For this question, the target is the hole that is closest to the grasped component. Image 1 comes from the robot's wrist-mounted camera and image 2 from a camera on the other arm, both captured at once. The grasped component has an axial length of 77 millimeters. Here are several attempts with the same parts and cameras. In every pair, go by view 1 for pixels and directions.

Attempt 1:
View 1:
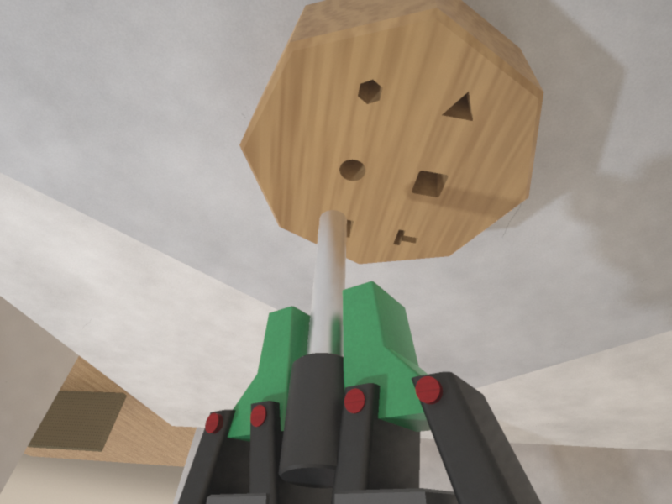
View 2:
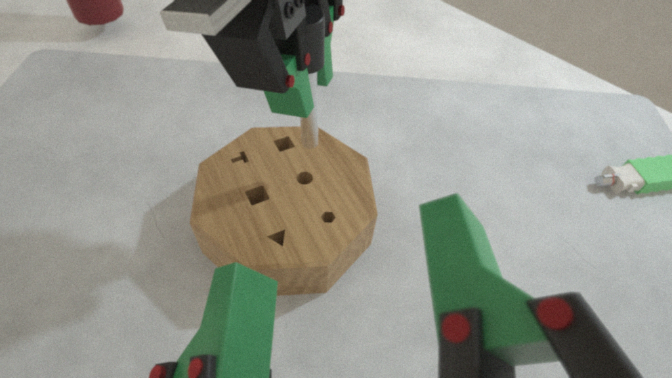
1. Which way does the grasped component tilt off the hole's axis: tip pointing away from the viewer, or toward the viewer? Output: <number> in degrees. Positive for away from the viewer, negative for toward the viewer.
2.6

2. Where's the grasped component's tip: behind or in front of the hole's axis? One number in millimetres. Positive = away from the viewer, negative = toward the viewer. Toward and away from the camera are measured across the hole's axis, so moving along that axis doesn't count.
1.7
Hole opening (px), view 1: [352, 170]
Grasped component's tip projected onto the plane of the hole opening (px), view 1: [339, 172]
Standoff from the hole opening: 24.7 mm

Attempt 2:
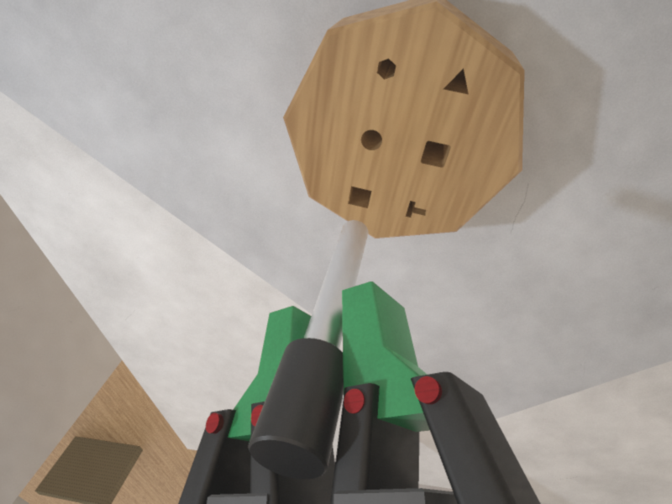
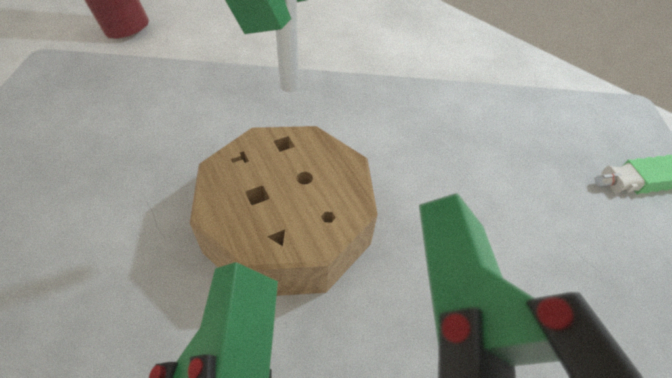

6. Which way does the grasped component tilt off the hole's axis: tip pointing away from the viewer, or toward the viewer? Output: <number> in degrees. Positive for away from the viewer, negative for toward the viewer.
0.0

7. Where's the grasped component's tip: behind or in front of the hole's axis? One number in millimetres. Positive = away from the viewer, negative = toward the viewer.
5.0
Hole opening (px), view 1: [371, 140]
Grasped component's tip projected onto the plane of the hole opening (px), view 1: [378, 153]
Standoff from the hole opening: 62.6 mm

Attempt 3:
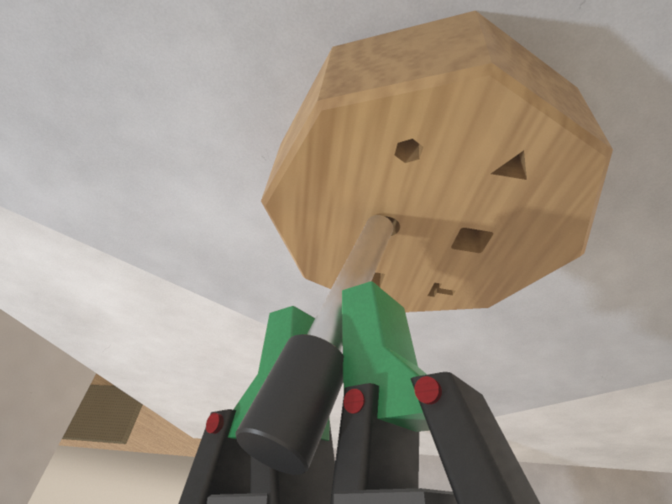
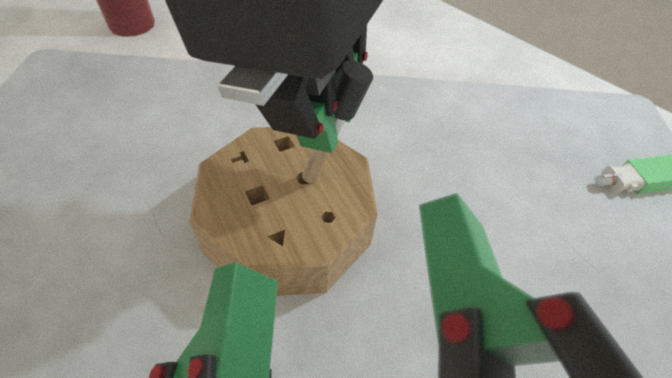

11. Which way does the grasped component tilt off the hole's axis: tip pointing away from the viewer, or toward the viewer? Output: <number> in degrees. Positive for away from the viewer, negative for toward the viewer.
9.3

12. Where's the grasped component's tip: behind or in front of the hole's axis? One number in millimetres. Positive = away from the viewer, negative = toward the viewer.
-2.1
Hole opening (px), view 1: [385, 226]
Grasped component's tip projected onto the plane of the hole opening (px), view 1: [380, 222]
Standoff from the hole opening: 1.1 mm
